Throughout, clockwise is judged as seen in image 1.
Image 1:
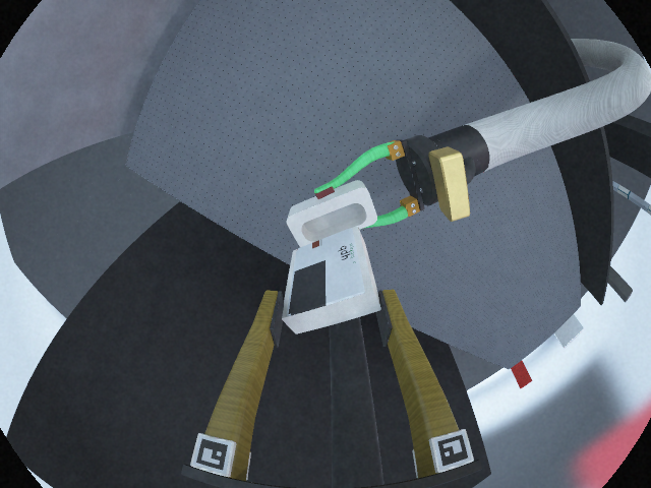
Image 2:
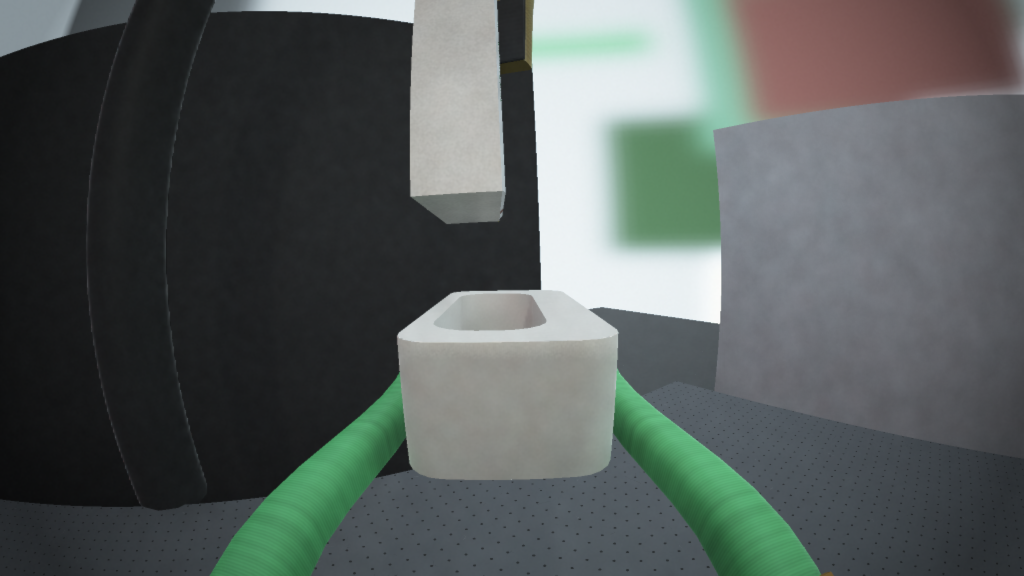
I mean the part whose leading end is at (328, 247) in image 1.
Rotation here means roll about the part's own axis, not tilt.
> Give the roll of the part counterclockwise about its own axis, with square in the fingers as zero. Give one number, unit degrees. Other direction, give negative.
24
